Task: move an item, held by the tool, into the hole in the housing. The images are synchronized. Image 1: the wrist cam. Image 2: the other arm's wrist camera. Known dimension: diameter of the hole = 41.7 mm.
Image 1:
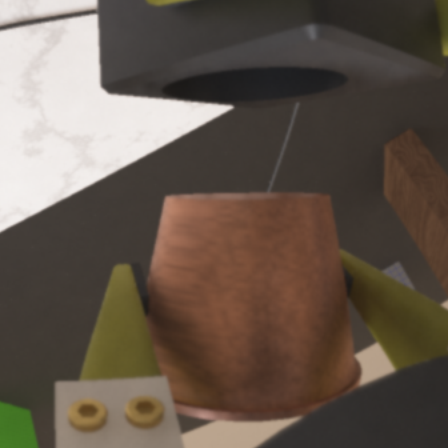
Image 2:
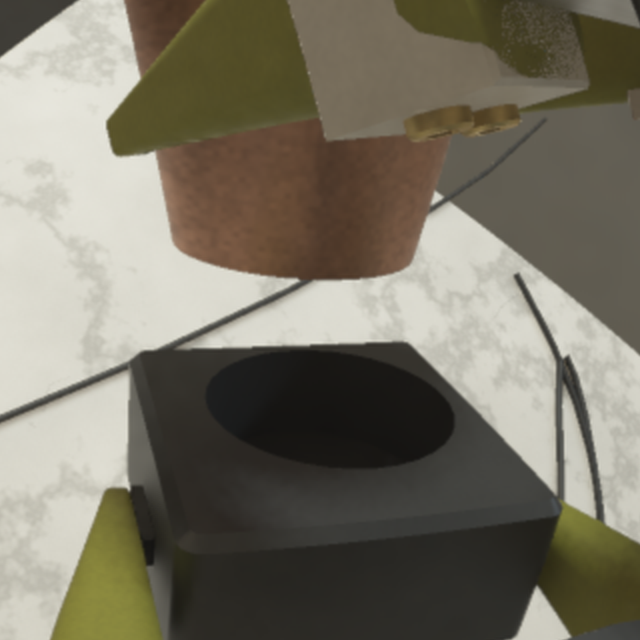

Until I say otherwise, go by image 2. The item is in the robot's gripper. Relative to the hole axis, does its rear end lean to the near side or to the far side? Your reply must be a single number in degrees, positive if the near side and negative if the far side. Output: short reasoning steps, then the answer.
Leading end at (292, 244)
10 mm back along its center line: (296, 182)
If it were straight, that would be at (296, 183)
The difference has a component of 0.4 px to the far side
At about 1.29 px/mm, that's 0.4 / 1.29 = 0.3 mm
Its rear end leans asin(0.3 / 10) = 2° that way, so its leading end points to the near side
So: -2
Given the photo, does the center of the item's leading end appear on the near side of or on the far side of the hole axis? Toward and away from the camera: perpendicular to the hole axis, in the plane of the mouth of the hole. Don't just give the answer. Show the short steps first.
Image 2: leading end at (292, 244), hole at (331, 401)
Image 1: leading end at (247, 195), hole at (255, 87)
Let g be the gap along the axis, d the offset away from image 2's camera, and s the offset to the right in image 2
s ≈ -8.9 mm
In image 2 it looks 24.0 mm out along the axis: 0.9 g + 0.44 d + 0.02 s = 24.0
In image 1 it looks -3.2 mm across the axis (right is positive): -0.95 d - 0.32 s = -3.2
Solving: g = 23.8 mm, d = 6.4 mm
So: Far side
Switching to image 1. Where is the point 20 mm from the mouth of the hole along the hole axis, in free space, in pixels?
(260, 178)
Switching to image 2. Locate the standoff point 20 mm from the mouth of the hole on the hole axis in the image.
(345, 284)
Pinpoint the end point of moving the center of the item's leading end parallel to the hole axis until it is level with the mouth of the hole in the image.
(280, 379)
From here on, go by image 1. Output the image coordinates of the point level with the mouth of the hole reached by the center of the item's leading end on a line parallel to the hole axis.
(242, 95)
